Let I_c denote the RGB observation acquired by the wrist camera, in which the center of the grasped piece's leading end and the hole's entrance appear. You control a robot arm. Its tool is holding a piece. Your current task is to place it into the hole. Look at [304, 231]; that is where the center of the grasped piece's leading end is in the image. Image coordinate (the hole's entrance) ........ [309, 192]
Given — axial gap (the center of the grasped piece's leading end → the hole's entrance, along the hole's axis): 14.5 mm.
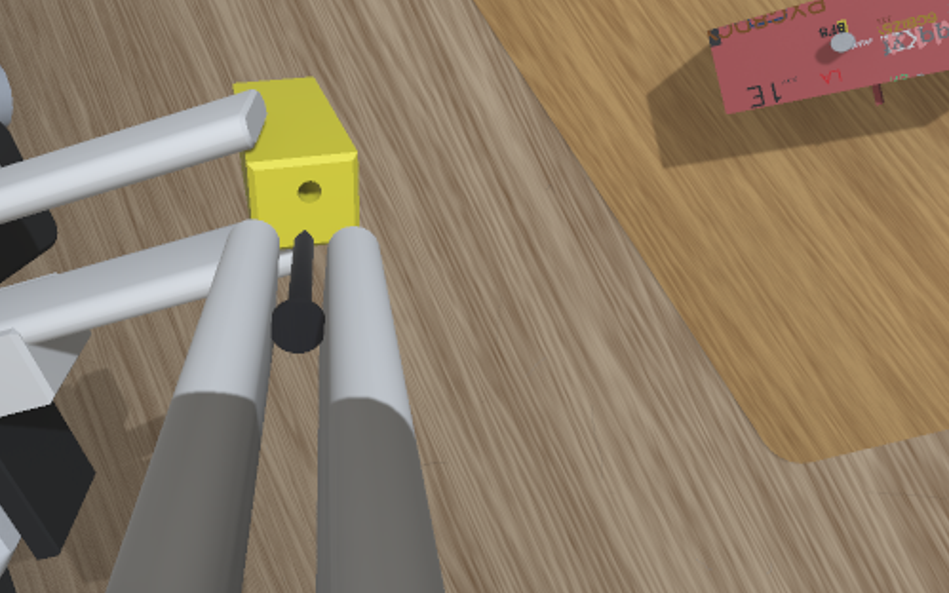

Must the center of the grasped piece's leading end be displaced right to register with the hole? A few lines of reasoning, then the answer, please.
Leading end at [304, 231], hole at [309, 192]
Gap along the axis ≈ 14.5 mm
Pushed straight in, it lands at [292, 190]
Its miss has a component of 16.0 px left
Scale that way ≈ 6.29 px/mm
Offset = 16.0 / 6.29 = 2.5 mm
Answer: Yes
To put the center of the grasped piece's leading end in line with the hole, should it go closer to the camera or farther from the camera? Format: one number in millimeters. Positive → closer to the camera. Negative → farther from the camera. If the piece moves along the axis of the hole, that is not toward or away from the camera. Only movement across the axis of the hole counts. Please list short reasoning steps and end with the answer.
Leading end at [304, 231], hole at [309, 192]
Gap along the axis ≈ 14.5 mm
Pushed straight in, it lands at [292, 190]
Its miss has a component of 7.0 px closer to the camera
Scale that way ≈ 5.7 px/mm
Offset = 7.0 / 5.7 = 1.2 mm
Answer: -1.2
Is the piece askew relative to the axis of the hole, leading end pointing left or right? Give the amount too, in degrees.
7° right
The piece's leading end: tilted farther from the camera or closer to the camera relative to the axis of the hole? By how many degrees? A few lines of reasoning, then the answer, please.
If it were straight, the piece would be seen about 28° from end-on
It's seen about 21° from end-on
Its rear end leans 28 - 21 = 7° closer to the camera, so its leading end points farther from the camera
Answer: 7° farther
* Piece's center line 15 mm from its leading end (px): [301, 276]
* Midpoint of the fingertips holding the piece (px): [300, 294]
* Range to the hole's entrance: 11.5 cm
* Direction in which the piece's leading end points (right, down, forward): [-0.02, -0.29, 0.96]
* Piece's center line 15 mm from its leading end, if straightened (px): [321, 286]
